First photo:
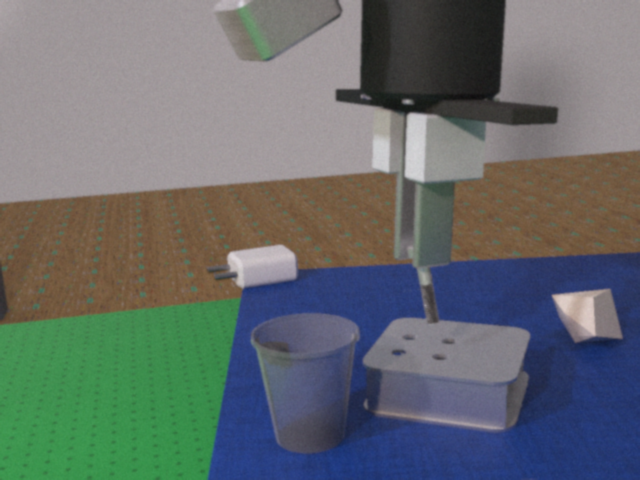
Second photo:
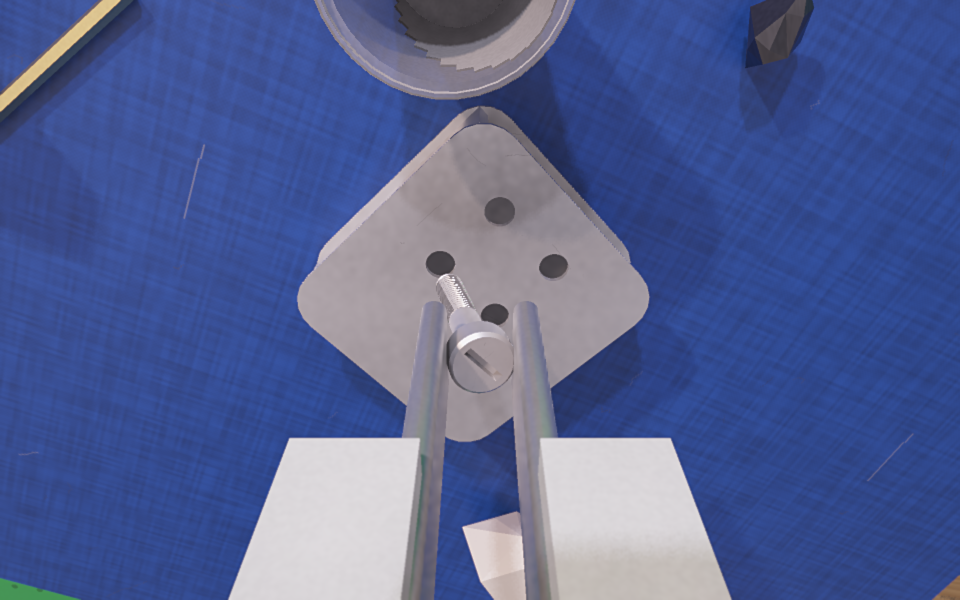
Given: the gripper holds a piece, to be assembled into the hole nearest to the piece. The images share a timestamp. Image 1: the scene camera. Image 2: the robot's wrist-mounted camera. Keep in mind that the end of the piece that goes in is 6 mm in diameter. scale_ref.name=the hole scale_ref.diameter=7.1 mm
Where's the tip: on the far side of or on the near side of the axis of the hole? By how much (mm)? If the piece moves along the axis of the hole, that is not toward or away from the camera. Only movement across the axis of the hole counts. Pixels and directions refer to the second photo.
2 mm to the near side
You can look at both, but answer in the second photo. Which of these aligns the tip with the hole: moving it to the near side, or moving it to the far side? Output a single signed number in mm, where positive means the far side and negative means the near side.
2
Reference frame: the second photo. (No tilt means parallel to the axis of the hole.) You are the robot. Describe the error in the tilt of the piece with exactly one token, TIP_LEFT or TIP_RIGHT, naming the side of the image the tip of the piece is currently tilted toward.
TIP_LEFT
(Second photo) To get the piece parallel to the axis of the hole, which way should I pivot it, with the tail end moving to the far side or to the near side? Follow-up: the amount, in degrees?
5° to the far side
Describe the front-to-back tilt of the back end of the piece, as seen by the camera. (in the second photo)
Leaning toward the camera
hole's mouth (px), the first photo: [440, 356]
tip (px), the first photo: [433, 323]
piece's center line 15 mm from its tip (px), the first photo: [427, 290]
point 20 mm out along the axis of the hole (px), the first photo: [439, 315]
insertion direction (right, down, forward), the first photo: [0.04, 0.97, 0.26]
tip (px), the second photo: [448, 286]
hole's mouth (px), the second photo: [440, 264]
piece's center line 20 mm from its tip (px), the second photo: [465, 324]
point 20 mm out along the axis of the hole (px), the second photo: [435, 302]
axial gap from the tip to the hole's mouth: 16 mm
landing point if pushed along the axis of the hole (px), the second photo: [451, 257]
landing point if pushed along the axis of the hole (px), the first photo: [433, 355]
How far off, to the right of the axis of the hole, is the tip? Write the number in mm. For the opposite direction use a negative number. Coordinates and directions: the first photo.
-3
